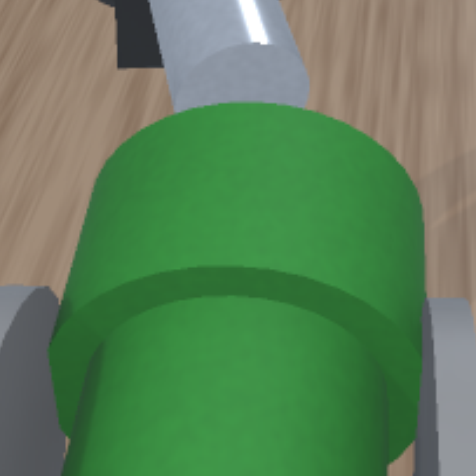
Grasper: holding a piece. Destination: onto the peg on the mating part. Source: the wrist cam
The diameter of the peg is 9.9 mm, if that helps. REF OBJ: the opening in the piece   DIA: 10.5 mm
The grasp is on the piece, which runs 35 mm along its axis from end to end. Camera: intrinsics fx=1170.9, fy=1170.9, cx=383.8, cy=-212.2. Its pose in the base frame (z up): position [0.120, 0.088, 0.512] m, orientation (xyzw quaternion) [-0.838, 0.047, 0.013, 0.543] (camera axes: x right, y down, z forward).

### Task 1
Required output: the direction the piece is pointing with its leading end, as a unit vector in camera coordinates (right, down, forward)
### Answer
[0.00, -0.49, 0.87]
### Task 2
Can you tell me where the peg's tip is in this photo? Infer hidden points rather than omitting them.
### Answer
(243, 98)
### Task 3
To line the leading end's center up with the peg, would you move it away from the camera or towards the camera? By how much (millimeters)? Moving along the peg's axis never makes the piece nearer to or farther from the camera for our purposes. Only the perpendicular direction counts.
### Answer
away, 0.4 mm
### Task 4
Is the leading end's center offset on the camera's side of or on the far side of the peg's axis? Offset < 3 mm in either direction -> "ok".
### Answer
ok
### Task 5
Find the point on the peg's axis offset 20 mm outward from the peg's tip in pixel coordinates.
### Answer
(312, 321)
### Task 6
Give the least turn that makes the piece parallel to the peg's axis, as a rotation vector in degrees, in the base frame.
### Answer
[-2, -1, 18]
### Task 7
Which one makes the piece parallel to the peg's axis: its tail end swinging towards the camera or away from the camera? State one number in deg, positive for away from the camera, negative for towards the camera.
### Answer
0
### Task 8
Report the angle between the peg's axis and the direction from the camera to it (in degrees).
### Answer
41°
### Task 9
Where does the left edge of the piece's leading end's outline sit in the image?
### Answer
(97, 238)
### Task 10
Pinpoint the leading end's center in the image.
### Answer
(257, 221)
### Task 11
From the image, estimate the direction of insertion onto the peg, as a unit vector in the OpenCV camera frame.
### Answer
[-0.30, -0.42, 0.86]
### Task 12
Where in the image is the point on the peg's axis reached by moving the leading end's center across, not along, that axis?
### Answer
(280, 218)
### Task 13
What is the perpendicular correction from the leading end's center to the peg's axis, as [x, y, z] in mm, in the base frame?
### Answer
[1.4, 0.4, -0.3]
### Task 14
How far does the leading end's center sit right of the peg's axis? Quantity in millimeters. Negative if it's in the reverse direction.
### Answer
-1.4
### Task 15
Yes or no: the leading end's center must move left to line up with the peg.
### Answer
no
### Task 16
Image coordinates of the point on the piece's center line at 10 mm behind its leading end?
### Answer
(240, 366)
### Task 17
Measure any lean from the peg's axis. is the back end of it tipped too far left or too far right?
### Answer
left
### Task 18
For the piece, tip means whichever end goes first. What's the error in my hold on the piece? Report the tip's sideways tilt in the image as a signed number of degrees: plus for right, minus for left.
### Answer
18°
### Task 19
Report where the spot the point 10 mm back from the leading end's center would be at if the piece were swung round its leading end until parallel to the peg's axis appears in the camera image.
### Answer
(295, 352)
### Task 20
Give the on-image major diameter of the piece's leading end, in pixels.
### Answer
332 px
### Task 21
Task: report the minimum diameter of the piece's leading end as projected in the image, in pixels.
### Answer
229 px
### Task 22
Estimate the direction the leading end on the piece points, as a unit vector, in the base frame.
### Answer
[0.08, 0.99, 0.09]
